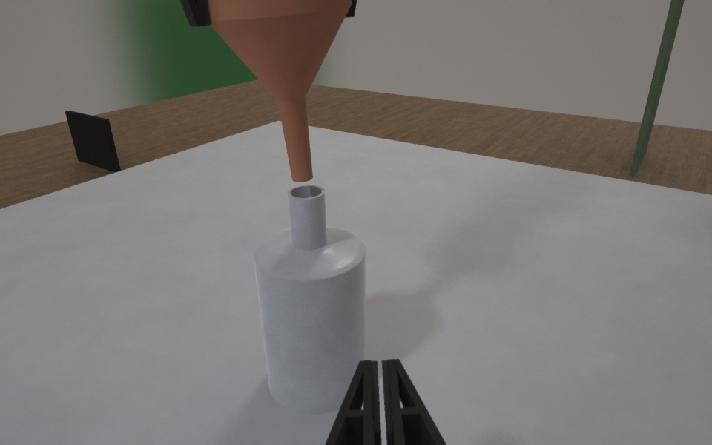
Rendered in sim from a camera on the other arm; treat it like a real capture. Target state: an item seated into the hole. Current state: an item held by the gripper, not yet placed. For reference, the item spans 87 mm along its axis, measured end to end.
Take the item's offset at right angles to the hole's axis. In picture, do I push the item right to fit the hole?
Yes

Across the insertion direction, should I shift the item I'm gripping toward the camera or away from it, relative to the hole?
I should shift it away from the camera.

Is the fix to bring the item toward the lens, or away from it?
Away from the lens, 2 mm.

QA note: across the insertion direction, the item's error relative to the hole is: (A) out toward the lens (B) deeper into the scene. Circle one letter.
A

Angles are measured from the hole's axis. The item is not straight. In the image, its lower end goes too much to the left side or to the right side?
right

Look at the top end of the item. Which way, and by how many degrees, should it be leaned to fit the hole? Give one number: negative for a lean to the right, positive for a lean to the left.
-4°

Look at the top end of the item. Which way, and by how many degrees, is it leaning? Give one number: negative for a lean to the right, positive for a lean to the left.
+4°
